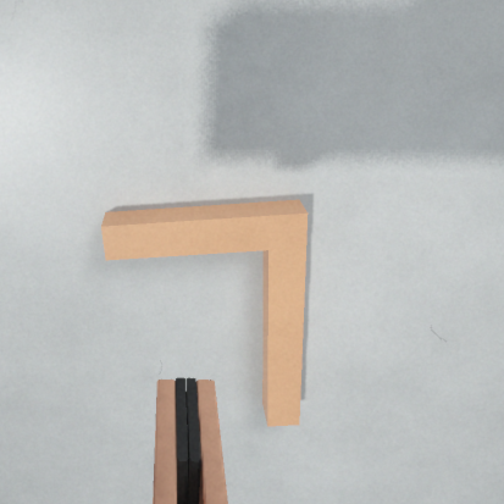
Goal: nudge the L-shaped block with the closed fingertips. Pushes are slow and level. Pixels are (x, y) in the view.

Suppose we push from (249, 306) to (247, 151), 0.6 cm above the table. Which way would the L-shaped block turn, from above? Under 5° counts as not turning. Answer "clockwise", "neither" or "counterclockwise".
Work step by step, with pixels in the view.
In the view, it goes mostly up.
The center of mass is at (247, 288).
The push's line passes through the center of mass.
Pushing up, through the center of mass, slides it with almost no turn.
Answer: neither
